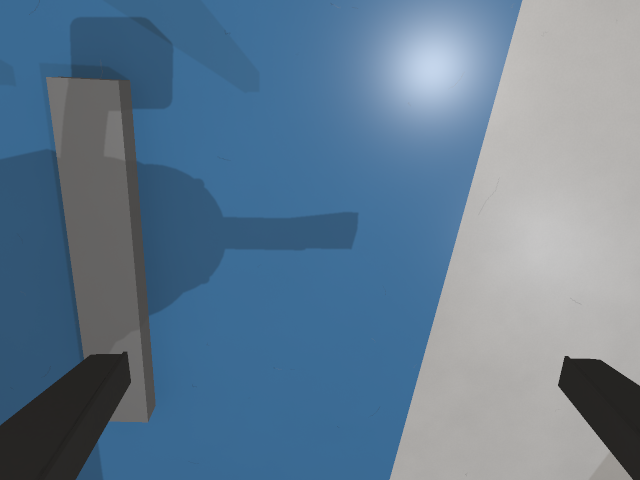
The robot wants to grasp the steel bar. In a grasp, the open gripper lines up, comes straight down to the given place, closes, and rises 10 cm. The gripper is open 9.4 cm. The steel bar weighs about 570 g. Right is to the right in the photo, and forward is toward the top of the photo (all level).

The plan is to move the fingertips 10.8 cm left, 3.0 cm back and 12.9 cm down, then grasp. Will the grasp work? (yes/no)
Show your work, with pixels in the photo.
Open fingertips: (7, 265) and (202, 268)
Their height above the table: 0.9 cm
Way in: clear.
The fingers overlap it by 0.5 cm from their tips.
Width at the pads: 2.9 cm
Once gripped, the pads press on it head-on.
Weight: about 570 g
Center of mass: (109, 266), 0.1 cm horizontally from the middle of where it's gripped
The pads can hold that.
Answer: yes
